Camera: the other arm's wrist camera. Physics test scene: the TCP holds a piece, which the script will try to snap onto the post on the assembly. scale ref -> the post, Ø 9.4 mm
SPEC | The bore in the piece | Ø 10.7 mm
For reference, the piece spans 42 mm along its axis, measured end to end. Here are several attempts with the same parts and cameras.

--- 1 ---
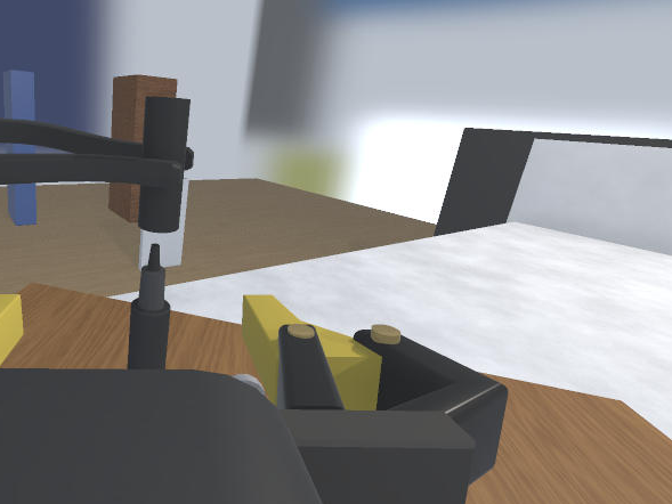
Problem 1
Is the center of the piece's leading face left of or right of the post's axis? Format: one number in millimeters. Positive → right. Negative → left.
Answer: 0.5

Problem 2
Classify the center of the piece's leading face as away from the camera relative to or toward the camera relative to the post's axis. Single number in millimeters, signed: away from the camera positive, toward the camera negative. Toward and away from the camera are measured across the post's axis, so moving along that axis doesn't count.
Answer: 0.1

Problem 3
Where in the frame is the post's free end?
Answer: [155, 244]

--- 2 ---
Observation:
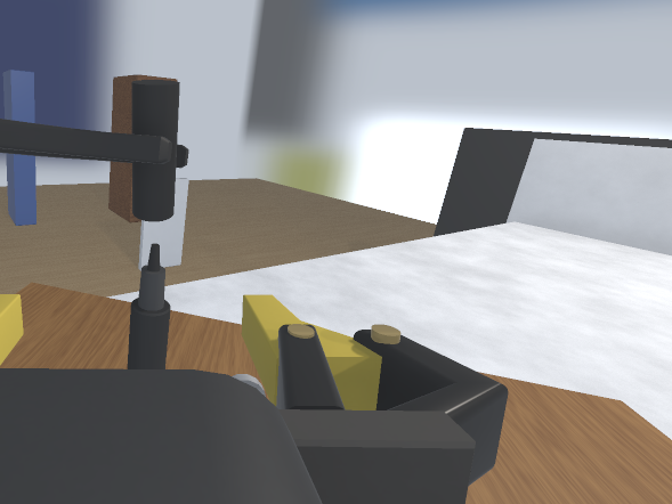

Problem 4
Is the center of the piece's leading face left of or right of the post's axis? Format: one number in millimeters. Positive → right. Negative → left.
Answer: -1.5

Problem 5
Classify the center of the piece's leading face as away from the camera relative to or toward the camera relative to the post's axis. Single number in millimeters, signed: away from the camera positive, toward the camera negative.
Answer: 0.7

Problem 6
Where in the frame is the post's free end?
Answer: [155, 244]

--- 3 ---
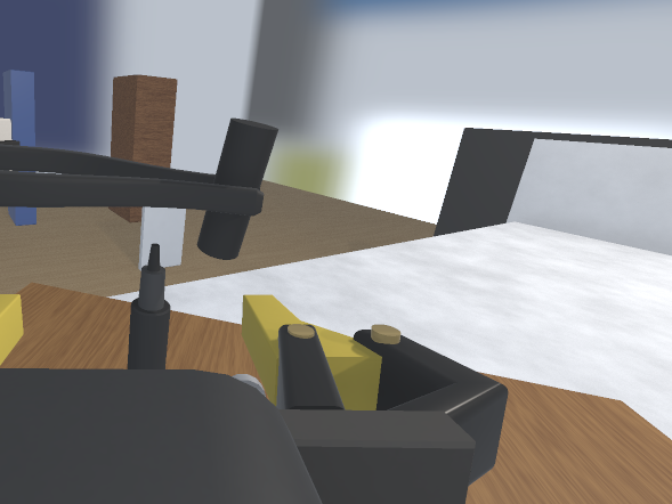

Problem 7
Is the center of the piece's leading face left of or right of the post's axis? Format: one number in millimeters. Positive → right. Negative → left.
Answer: 21.0

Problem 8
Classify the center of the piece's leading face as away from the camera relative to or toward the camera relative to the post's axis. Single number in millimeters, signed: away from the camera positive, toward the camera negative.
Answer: -2.0

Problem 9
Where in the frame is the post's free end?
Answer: [155, 244]

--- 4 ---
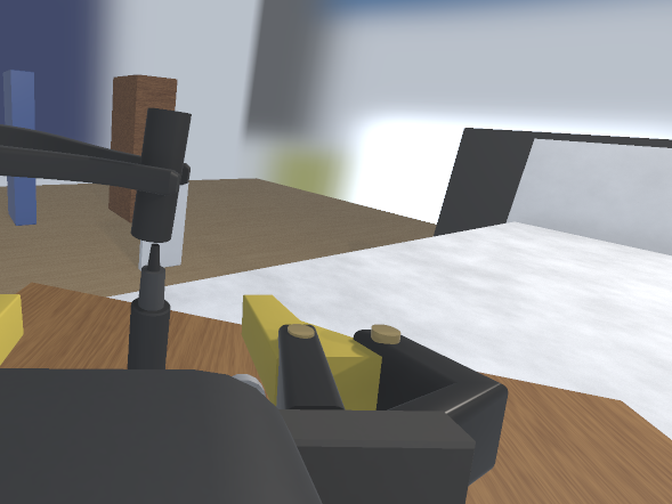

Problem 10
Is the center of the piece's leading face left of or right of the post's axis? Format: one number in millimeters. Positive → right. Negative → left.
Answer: -1.8

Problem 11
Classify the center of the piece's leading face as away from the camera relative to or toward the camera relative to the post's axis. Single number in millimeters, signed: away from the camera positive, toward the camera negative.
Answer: 0.3

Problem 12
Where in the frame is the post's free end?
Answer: [155, 244]

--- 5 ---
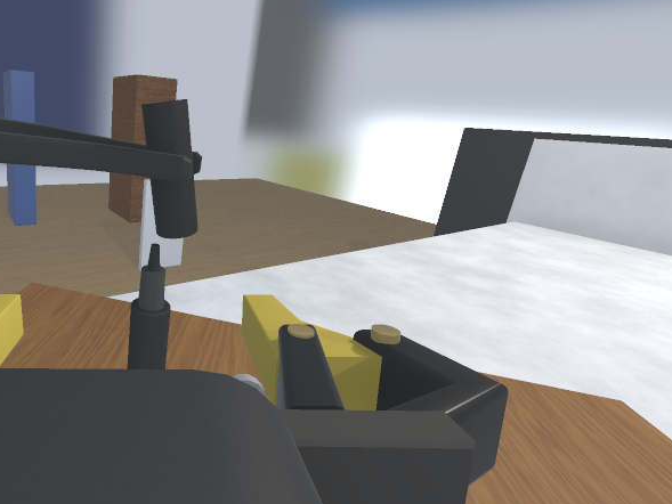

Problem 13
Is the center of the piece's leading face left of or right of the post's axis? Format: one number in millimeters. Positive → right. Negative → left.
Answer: 7.0

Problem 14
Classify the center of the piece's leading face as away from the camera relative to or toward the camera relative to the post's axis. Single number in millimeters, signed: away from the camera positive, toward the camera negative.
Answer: -1.6

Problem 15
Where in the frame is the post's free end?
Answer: [155, 244]

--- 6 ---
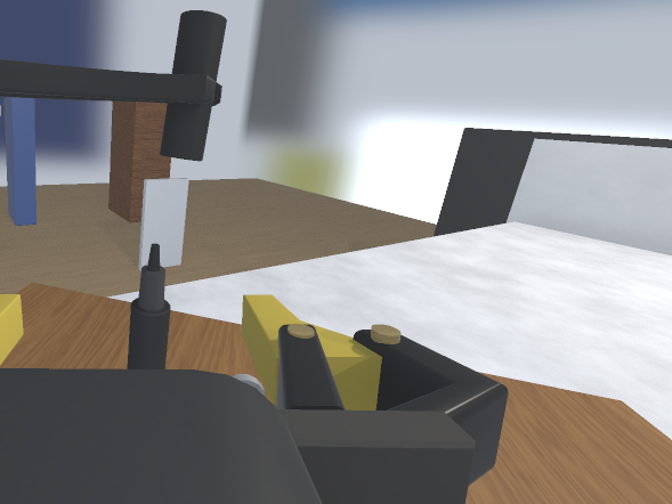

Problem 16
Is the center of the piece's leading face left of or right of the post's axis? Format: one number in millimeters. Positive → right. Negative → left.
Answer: 6.2

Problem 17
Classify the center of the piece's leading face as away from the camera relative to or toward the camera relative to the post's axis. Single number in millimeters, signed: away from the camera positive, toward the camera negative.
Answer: 0.6

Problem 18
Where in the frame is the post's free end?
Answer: [155, 244]

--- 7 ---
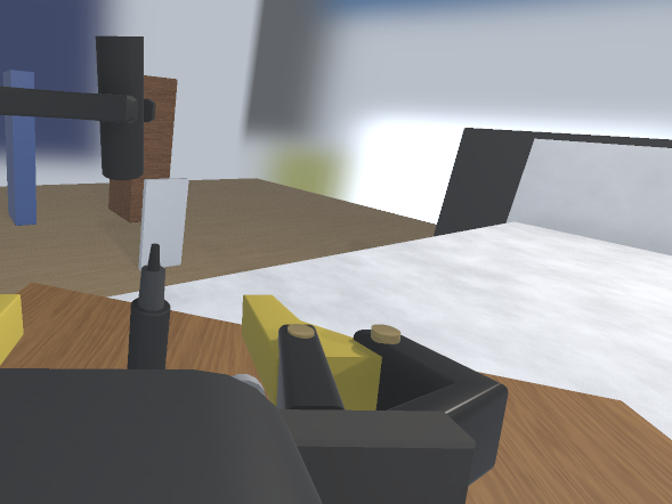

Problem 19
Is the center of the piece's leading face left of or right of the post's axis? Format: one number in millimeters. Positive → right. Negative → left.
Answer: -12.5

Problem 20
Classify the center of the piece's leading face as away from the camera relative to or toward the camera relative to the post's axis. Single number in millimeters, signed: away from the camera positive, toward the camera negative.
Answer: 4.7

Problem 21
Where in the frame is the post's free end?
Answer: [155, 244]

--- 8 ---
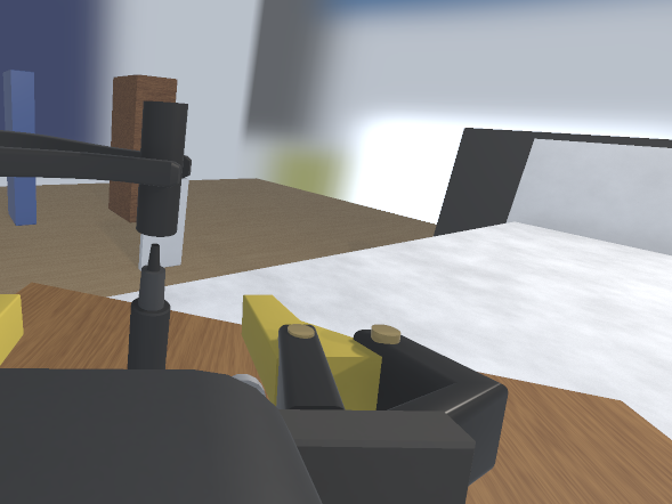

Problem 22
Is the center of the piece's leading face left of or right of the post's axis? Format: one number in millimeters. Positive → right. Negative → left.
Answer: 0.0

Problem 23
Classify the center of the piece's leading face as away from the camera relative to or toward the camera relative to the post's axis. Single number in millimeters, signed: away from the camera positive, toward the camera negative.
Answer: 0.0

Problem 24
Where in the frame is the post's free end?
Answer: [155, 244]
